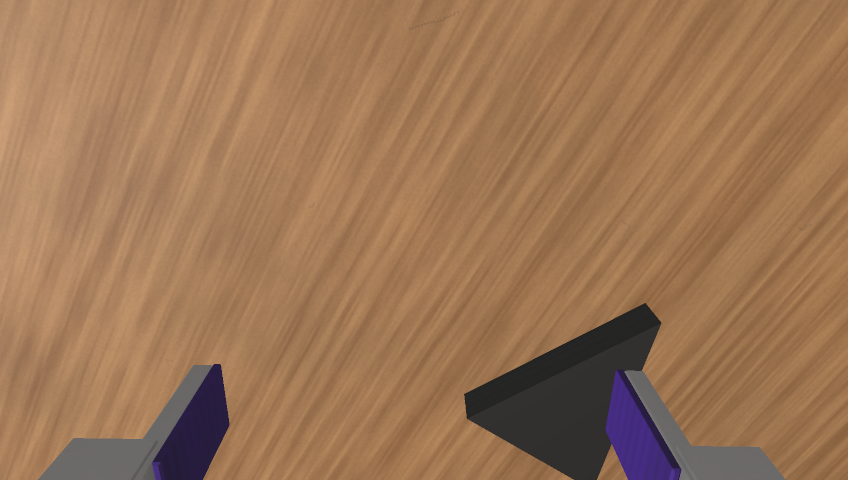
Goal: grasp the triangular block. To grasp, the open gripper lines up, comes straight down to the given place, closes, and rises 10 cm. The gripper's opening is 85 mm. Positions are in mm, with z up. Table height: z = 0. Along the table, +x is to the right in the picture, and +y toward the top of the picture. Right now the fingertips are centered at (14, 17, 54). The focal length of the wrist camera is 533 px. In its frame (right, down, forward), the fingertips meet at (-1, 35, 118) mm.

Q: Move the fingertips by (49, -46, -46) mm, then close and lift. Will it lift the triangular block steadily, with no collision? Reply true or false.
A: true

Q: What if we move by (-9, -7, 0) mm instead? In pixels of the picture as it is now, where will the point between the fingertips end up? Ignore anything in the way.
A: (377, 424)

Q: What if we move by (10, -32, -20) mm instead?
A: (455, 444)

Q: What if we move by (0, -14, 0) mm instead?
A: (418, 445)

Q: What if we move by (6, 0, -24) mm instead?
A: (442, 339)
